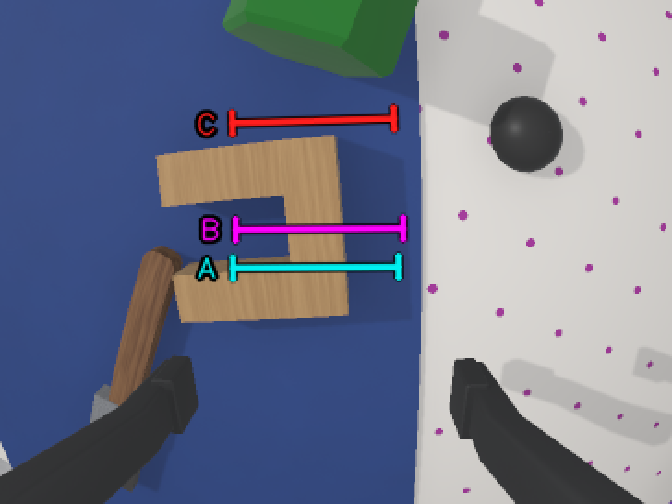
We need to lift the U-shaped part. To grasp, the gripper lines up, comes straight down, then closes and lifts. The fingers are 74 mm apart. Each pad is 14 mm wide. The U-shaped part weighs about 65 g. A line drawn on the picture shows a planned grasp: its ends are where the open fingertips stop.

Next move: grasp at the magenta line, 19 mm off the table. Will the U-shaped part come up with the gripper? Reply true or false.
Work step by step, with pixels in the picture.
Open fingertips: (235, 229) and (403, 228)
Way in: clear.
The fingers overlap it by 5 mm from their tips.
Width at the pads: 23 mm
Once gripped, the pads press on it head-on.
Weight: about 65 g
Center of mass: (265, 229), 24 mm horizontally from the middle of where it's gripped
The pads can hold that.
Answer: true
